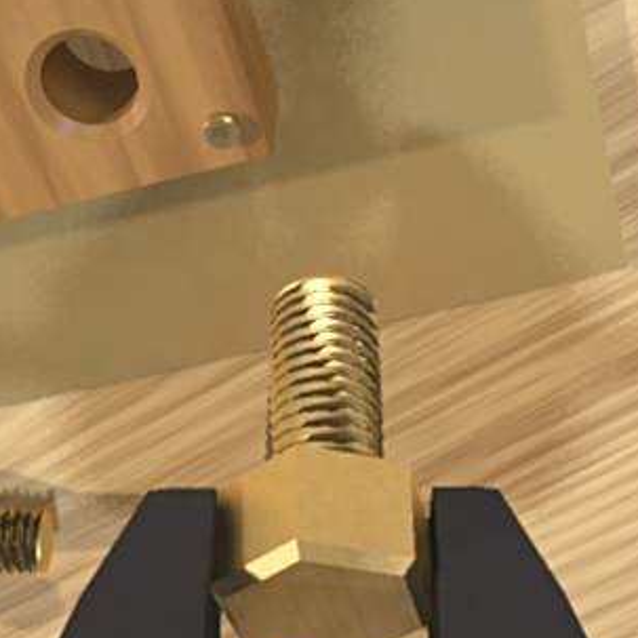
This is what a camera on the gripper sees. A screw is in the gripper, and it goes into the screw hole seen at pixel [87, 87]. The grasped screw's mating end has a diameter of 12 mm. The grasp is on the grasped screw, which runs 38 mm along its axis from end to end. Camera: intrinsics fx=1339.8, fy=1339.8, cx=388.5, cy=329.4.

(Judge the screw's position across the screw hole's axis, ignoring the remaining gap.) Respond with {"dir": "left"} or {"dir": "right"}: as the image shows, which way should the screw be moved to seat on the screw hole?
{"dir": "left"}
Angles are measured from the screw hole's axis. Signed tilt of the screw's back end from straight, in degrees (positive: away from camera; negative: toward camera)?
+11°
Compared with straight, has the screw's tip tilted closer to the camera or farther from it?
Closer to the camera.
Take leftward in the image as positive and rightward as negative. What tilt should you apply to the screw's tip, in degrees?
-3°
